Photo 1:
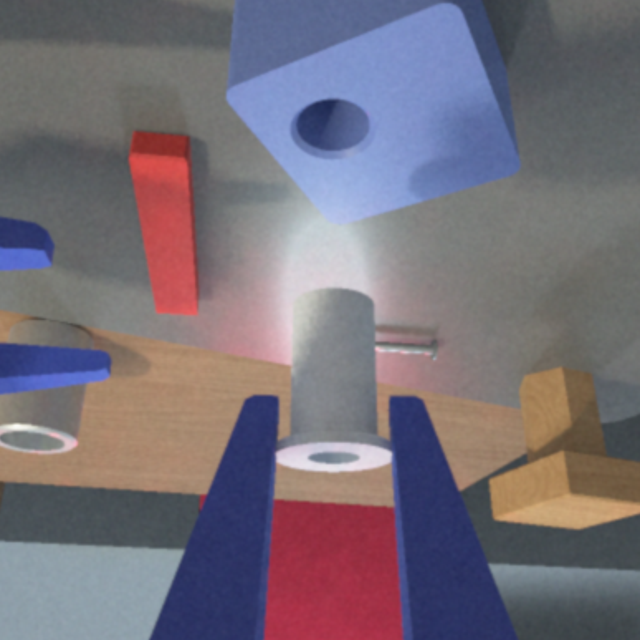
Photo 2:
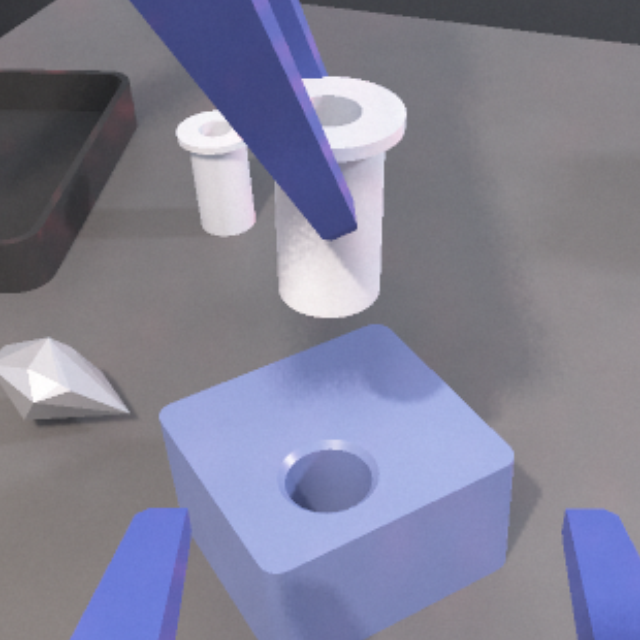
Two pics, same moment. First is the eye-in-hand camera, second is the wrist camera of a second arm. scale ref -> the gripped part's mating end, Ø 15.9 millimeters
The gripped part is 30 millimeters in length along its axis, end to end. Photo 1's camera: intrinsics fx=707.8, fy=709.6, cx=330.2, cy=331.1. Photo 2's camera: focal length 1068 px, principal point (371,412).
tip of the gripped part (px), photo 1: (333,306)
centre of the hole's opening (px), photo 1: (333,130)
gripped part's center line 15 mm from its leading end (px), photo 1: (333,378)
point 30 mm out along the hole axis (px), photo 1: (333,246)
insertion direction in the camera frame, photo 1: [0.00, -0.89, 0.45]
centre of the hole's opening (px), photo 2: (328,475)
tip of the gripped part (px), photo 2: (329,287)
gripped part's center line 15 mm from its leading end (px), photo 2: (329,204)
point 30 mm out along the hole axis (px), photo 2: (317,348)
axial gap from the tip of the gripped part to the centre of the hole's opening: 42.2 mm
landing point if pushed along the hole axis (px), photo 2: (342,473)
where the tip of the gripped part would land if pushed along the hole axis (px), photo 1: (333,139)
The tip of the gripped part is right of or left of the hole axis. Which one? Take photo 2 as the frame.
right
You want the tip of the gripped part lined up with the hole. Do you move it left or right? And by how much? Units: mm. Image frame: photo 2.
2.7 mm left
